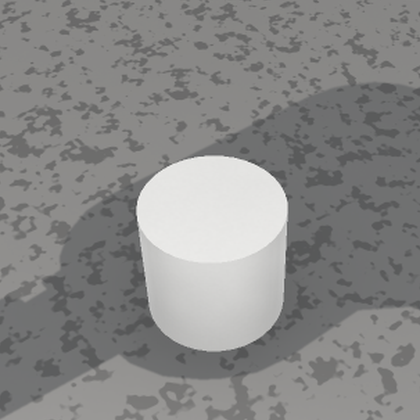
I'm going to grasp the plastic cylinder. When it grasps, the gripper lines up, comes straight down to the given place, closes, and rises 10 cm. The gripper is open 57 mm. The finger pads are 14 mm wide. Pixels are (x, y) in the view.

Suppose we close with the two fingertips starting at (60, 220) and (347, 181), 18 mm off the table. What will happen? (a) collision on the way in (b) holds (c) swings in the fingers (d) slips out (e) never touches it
b
